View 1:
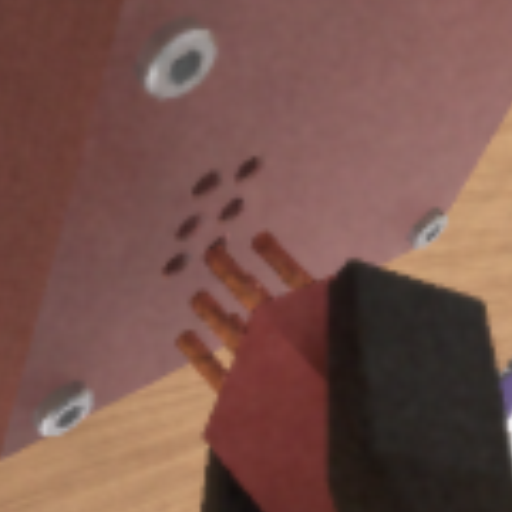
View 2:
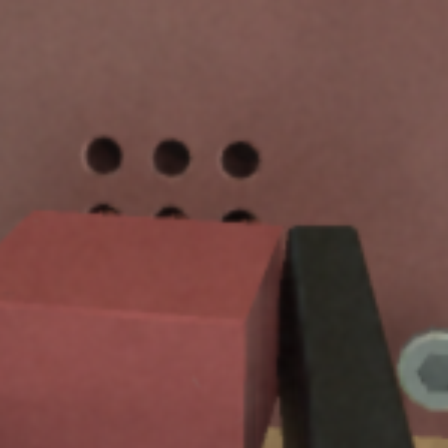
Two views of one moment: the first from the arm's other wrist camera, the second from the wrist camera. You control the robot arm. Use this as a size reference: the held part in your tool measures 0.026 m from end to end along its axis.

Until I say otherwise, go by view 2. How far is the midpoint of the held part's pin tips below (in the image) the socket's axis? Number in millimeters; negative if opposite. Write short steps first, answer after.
Tip at (178, 262), socket at (170, 192)
Gap along the axis ≈ 6.2 mm
Pushed straight in, it lands at (189, 242)
Its miss has a component of 49.5 px toward the bottom of the picture
Scale that way ≈ 13.22 px/mm
Offset = 49.5 / 13.22 = 3.7 mm
Final answer: 3.7

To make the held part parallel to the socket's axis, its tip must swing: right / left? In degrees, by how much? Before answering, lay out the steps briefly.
Tip at (178, 262)
20 mm back along its center line: (114, 370)
If it were straight, that would be at (132, 347)
The difference has a component of 19.0 px left
At about 17.45 px/mm, that's 19.0 / 17.45 = 1.1 mm
Its back end leans asin(1.1 / 20) = 3° that way, so its tip points right
Final answer: 3° left

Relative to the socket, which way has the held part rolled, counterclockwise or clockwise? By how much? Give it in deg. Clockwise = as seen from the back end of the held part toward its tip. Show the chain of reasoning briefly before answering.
Across its tip, its midline runs from (98, 257) to (260, 268)
Matched to the socket, that would run from (98, 257) to (260, 267)
So it's rolled about 1° clockwise
Final answer: 1° clockwise

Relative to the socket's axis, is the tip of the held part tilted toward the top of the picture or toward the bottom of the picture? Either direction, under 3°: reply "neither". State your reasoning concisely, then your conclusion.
Tip at (178, 262)
20 mm back along its center line: (114, 370)
If it were straight, that would be at (132, 347)
The difference has a component of 24.8 px toward the bottom of the picture
At about 17.05 px/mm, that's 24.8 / 17.05 = 1.5 mm
Its back end leans asin(1.5 / 20) = 4° that way, so its tip points toward the top of the picture
Final answer: Up
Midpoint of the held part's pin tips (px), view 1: (221, 289)
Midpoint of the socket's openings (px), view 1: (212, 218)
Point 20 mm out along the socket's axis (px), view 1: (363, 374)
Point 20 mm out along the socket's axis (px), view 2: (126, 255)
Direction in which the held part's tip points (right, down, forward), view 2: [0.22, -0.22, 0.95]
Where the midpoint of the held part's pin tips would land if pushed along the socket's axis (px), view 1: (176, 242)

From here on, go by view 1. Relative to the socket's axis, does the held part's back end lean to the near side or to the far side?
Near side
